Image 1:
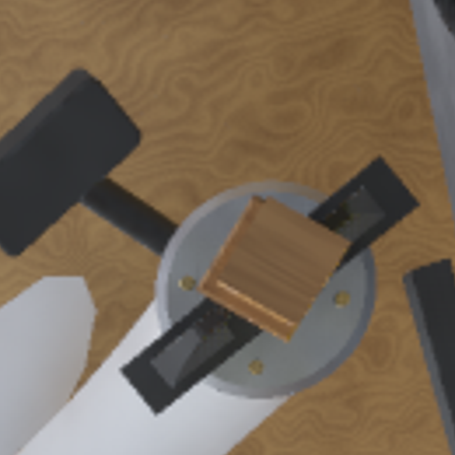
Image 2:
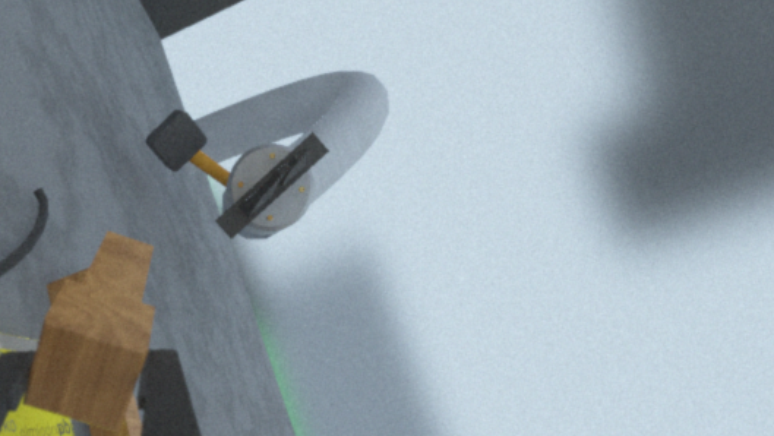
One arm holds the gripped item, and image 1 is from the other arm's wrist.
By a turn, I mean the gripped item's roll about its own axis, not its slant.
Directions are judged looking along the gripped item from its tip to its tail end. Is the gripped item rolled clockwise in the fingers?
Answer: No
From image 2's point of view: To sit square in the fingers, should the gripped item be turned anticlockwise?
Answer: Yes
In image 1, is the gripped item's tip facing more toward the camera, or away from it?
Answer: Toward
